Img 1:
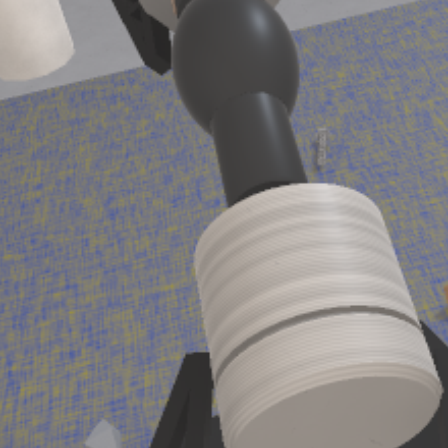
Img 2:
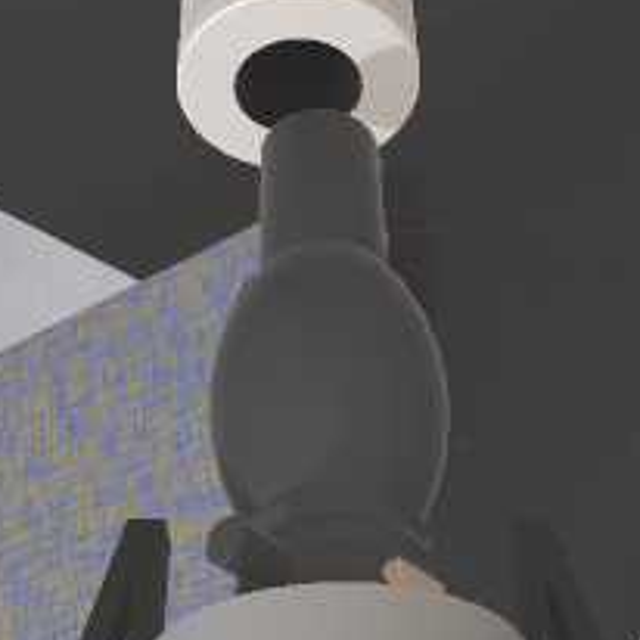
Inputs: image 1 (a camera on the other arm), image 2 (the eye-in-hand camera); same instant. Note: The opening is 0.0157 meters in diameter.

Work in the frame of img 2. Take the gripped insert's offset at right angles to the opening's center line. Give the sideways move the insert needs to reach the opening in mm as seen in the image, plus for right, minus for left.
-2 mm
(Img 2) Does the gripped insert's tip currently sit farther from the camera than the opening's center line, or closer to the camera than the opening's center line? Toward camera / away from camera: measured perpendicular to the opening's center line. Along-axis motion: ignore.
Farther
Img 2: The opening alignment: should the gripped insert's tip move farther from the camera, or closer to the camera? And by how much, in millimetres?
1 mm closer
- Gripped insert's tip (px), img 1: (271, 207)
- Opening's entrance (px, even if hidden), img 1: (289, 245)
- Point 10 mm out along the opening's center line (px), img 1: (277, 195)
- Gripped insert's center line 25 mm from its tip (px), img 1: (244, 101)
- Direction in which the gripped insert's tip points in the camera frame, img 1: [0.22, 0.73, -0.65]
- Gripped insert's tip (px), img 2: (319, 149)
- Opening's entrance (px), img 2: (298, 88)
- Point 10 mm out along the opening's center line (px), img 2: (299, 146)
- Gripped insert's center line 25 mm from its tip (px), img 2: (325, 319)
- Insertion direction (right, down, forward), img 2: [0.00, -0.74, 0.67]
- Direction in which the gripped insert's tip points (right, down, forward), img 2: [0.00, -0.74, 0.67]
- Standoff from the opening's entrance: 10 mm
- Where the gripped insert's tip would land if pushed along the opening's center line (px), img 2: (317, 93)
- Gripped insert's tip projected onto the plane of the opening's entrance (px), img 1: (282, 255)
